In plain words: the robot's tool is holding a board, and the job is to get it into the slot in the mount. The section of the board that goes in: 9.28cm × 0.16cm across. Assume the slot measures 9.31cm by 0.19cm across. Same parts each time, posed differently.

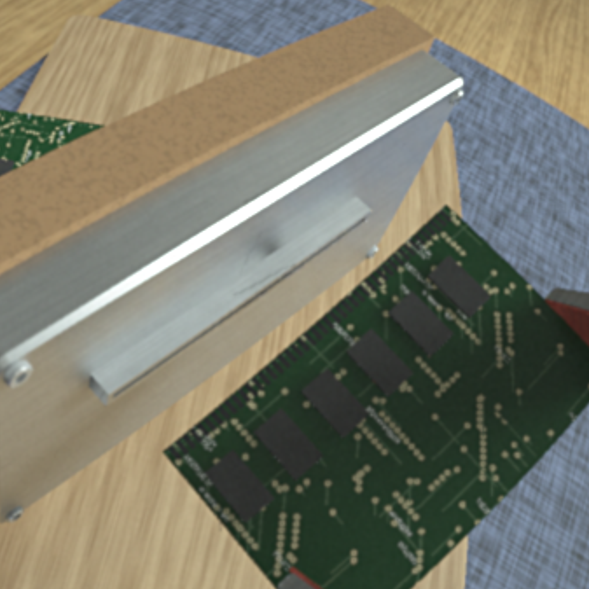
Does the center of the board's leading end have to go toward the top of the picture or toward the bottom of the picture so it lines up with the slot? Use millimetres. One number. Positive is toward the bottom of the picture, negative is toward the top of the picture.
+5
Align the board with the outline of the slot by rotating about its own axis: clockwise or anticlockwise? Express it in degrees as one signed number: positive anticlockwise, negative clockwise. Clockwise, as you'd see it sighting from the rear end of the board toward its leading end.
-21
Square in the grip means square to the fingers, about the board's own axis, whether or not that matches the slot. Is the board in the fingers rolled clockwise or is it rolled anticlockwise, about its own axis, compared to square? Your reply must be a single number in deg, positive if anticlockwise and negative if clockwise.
+6
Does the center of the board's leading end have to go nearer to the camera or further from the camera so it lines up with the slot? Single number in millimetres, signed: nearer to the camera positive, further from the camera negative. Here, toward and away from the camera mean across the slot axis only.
-6
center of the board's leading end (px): (316, 321)
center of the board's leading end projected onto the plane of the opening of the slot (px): (268, 275)

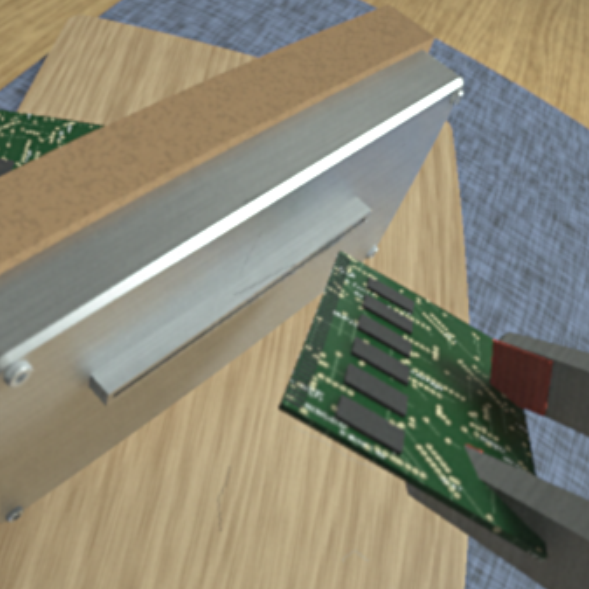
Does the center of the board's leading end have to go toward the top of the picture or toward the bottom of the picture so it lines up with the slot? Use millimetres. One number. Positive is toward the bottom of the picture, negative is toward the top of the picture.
+7
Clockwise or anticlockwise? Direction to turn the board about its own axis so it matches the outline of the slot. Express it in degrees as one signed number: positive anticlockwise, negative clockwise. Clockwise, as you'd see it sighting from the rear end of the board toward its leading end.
+27
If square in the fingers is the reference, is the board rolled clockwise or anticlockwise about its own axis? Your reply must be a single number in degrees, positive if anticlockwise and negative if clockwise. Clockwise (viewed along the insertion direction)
-27
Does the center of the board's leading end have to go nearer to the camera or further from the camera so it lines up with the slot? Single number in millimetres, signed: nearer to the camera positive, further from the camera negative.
-9
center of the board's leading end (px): (316, 310)
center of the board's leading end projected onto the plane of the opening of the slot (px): (270, 267)

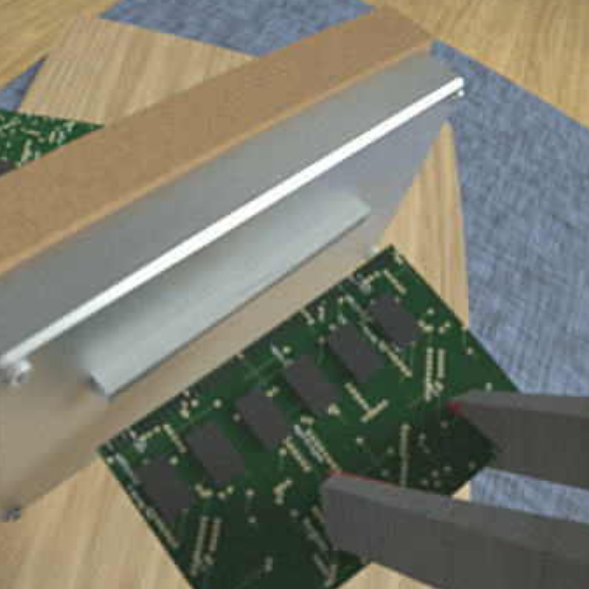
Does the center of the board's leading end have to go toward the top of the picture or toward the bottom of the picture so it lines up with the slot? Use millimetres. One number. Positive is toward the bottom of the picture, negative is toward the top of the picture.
-9
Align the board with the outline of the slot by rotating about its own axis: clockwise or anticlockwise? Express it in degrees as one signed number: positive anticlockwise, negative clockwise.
-16
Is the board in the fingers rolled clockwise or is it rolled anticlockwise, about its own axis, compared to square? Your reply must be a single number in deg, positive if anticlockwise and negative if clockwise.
+26
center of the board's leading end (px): (255, 341)
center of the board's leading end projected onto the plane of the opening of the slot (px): (234, 321)

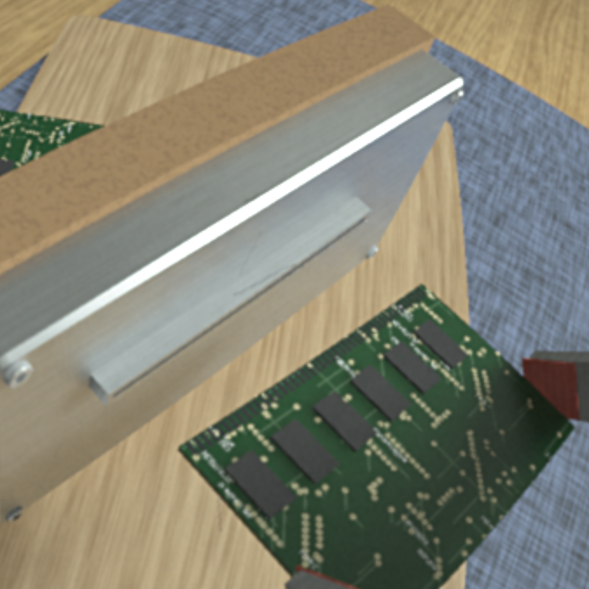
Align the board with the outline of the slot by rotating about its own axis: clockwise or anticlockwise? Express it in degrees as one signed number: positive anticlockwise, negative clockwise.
+5
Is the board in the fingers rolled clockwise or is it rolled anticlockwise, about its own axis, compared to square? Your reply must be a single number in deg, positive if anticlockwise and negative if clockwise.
0
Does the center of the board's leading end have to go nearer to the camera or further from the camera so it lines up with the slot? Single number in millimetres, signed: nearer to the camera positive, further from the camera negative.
+3
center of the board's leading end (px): (319, 354)
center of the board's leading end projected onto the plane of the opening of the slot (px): (260, 297)

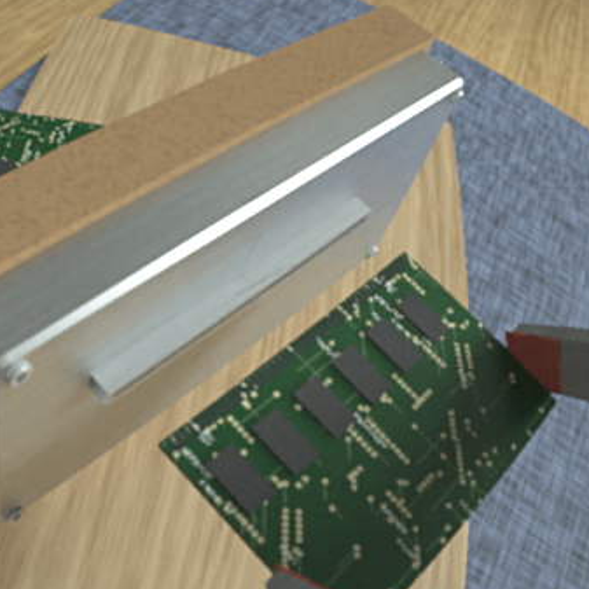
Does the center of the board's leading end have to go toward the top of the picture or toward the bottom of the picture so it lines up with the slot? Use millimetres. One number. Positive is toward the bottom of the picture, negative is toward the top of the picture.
0
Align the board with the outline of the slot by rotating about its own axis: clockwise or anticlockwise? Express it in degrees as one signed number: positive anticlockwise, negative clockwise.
0
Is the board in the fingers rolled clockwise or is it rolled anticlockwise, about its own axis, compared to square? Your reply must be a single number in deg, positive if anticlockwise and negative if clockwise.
0
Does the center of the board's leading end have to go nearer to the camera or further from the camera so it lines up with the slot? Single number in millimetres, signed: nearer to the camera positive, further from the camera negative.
0
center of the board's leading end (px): (299, 335)
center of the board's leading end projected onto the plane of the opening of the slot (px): (258, 295)

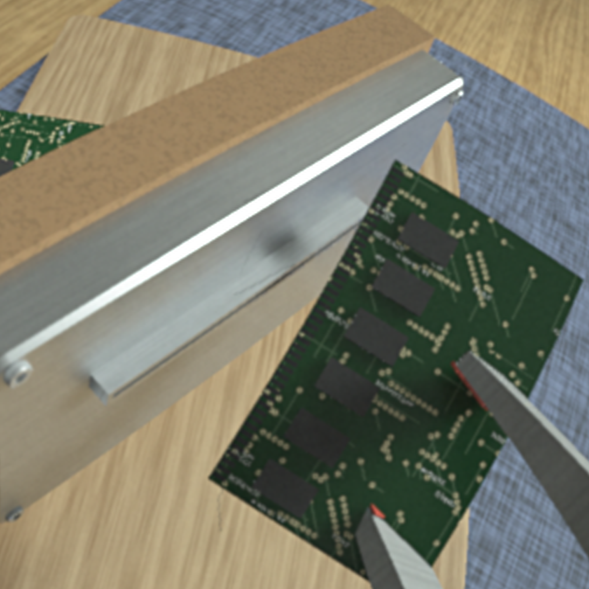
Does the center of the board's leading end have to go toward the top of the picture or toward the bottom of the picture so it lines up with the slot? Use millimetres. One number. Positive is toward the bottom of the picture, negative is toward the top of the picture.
+5
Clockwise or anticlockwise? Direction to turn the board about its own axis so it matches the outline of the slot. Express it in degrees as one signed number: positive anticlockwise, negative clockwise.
-30
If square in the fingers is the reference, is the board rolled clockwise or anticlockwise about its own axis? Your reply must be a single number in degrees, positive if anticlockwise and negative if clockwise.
-25
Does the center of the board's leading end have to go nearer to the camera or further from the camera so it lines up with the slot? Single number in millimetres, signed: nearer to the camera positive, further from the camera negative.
+2
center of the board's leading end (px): (308, 313)
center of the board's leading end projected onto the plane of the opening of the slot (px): (274, 281)

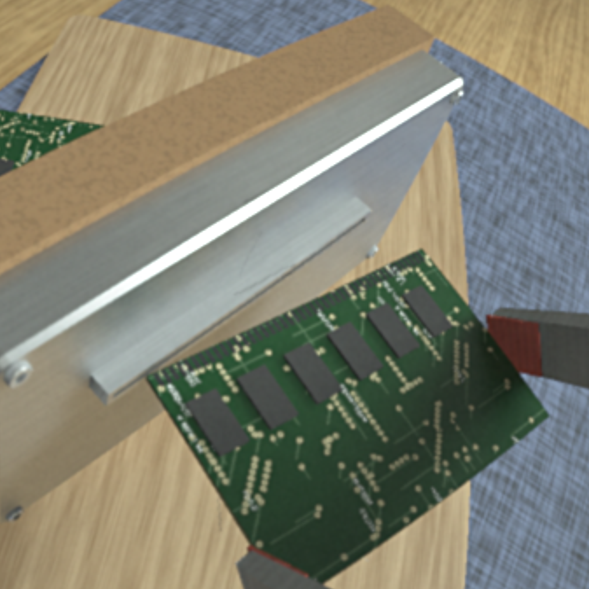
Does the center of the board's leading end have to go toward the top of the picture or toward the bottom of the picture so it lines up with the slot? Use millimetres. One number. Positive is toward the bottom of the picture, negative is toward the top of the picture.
+6
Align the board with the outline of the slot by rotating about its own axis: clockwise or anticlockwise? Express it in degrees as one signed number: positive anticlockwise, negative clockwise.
0
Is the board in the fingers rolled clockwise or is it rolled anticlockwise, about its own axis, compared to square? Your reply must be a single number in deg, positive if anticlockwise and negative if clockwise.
0
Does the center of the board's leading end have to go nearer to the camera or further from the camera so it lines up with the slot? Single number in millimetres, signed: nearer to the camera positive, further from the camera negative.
+7
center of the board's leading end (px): (302, 305)
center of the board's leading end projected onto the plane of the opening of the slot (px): (278, 283)

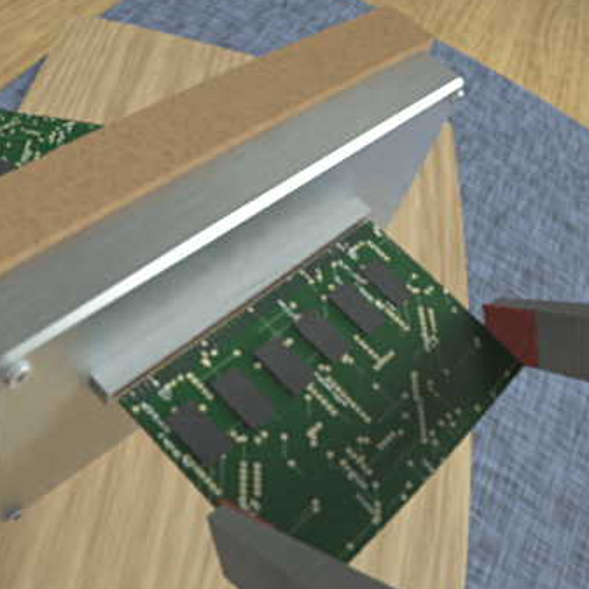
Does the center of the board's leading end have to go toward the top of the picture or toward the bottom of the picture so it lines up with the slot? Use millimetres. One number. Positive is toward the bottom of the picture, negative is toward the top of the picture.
0
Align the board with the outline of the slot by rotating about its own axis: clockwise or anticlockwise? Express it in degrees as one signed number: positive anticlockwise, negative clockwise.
0
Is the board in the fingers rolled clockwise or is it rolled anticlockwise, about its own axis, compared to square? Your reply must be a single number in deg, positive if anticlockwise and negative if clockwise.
0
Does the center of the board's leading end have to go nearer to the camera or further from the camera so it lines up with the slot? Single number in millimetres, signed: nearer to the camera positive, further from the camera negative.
0
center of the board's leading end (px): (261, 298)
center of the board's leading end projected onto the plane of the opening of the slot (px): (258, 295)
